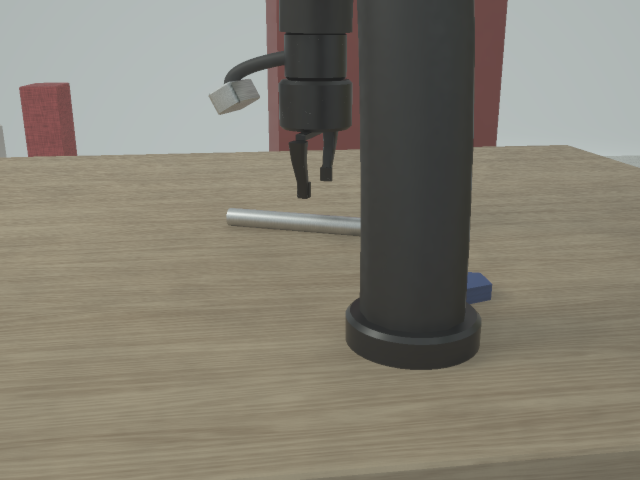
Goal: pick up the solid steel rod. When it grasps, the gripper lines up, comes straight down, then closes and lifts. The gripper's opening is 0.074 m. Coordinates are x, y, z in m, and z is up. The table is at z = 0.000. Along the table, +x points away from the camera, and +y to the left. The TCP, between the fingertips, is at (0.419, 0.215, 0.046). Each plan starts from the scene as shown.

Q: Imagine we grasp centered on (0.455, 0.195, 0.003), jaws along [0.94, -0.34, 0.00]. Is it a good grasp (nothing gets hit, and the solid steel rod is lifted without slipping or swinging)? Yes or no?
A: No

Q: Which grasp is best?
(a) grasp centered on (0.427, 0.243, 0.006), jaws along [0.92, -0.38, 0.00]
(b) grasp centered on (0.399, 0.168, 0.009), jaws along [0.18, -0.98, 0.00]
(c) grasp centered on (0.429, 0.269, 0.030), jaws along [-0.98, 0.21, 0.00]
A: (a)

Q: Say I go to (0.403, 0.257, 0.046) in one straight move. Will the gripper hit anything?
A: No.

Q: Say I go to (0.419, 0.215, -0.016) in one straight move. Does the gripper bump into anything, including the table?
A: Yes
